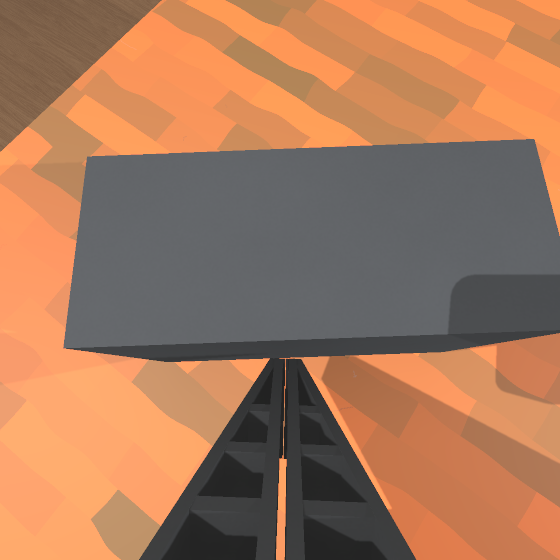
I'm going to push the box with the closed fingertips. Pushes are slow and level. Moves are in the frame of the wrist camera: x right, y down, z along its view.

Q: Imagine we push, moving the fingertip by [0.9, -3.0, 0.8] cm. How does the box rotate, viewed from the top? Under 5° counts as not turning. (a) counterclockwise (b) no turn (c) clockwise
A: b

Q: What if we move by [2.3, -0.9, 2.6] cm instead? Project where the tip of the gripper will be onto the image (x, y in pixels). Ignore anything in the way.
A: [338, 335]

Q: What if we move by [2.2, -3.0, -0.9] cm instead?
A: [351, 288]

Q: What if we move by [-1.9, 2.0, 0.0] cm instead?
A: [232, 430]

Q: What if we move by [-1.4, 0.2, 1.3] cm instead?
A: [248, 369]
